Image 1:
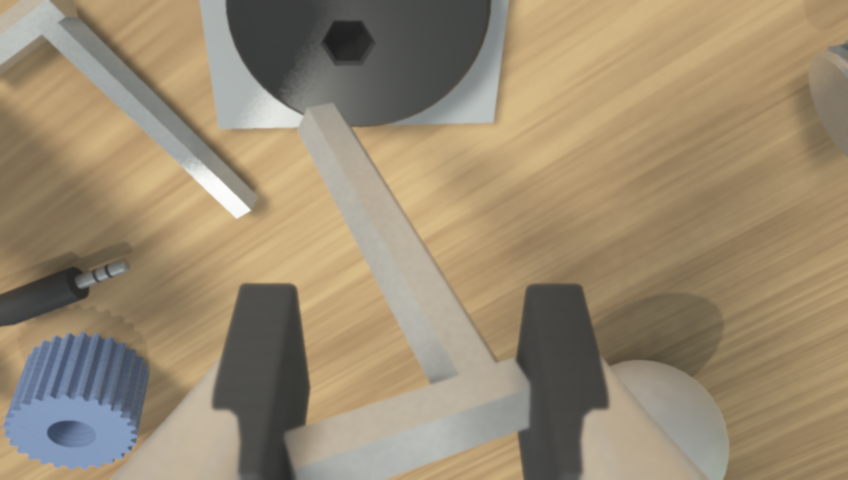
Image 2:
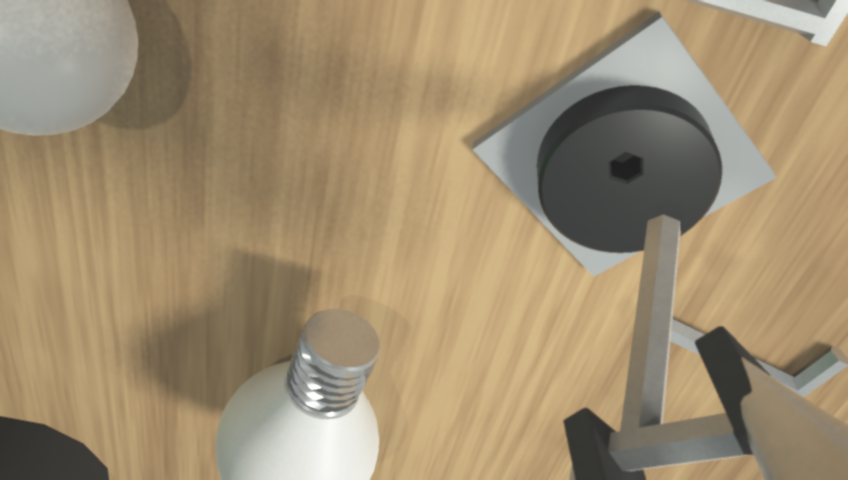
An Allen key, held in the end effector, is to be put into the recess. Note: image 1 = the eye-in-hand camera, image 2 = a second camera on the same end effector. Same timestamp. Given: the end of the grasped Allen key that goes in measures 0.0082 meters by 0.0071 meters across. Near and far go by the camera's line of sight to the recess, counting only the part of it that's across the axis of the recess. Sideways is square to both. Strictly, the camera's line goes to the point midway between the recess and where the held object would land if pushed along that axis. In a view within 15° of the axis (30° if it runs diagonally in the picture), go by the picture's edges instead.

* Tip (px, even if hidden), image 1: x=321, y=123
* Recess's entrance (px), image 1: x=348, y=43
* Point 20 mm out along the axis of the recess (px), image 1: x=354, y=95
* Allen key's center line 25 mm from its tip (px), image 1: x=374, y=215
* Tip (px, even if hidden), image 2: x=664, y=225
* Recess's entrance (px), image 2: x=626, y=168
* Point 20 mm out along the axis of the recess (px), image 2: x=636, y=212
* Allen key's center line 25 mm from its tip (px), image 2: x=654, y=308
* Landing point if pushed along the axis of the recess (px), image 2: x=645, y=158
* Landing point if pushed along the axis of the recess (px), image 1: x=317, y=41
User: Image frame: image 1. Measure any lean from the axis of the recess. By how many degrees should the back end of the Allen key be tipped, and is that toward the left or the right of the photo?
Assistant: 15°, toward the left.
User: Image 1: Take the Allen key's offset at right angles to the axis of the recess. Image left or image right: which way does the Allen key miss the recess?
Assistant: Image left
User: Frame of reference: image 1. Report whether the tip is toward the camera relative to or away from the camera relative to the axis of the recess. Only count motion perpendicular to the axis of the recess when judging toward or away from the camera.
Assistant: Toward
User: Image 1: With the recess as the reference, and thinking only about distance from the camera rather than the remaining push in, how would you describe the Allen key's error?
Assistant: Closer to the camera than the target
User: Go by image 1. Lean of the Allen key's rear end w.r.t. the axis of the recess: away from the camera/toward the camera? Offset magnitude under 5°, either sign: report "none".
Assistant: none
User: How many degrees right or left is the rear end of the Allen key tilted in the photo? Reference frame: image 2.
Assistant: 15° left.
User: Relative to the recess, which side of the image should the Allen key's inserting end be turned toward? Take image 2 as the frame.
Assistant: Left
